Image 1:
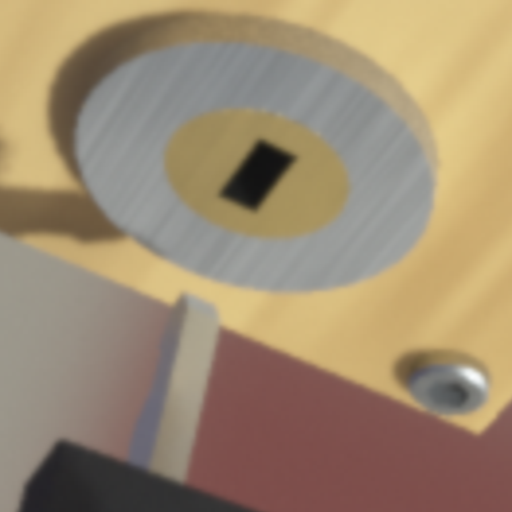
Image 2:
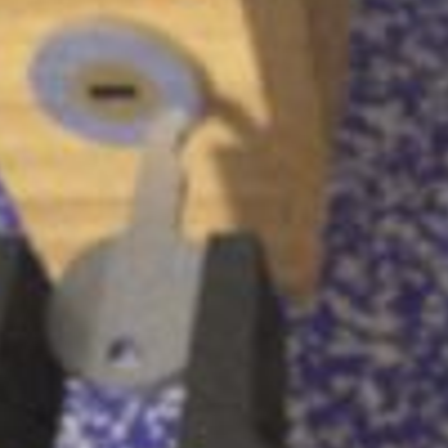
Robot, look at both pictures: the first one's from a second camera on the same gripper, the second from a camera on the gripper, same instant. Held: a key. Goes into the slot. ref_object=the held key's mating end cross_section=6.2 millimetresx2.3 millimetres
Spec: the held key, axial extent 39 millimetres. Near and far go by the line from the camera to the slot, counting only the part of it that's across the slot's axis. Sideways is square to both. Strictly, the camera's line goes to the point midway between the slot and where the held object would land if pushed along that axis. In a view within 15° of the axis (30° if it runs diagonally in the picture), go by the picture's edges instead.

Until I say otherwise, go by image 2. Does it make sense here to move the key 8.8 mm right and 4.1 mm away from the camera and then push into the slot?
No. That move goes the wrong way. Move the key 8.8 mm left and 4.1 mm away from the camera. Then push it straight in.
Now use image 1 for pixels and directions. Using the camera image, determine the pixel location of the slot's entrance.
[257, 175]
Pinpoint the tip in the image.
[193, 305]
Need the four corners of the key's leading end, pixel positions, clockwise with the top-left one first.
[183, 290], [215, 304], [204, 319], [172, 305]
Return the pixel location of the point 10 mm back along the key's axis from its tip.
[167, 416]
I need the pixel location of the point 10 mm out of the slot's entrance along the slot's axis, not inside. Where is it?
[233, 286]
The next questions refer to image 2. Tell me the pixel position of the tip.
[177, 114]
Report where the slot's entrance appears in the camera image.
[113, 92]
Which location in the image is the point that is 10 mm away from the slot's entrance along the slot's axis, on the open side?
[97, 151]
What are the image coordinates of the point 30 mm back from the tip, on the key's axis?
[135, 319]
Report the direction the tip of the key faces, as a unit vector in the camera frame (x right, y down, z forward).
[0.01, -0.82, 0.57]
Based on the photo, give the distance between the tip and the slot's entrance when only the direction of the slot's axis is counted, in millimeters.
4.4 mm
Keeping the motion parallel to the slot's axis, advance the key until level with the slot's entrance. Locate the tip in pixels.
[183, 88]
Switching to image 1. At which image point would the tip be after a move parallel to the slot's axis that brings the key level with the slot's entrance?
[204, 258]
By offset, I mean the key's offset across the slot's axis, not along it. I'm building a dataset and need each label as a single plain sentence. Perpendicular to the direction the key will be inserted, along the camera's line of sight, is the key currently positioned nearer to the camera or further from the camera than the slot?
It is positioned further from the camera.
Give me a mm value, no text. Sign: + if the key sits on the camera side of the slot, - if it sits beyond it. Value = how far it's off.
-9.5
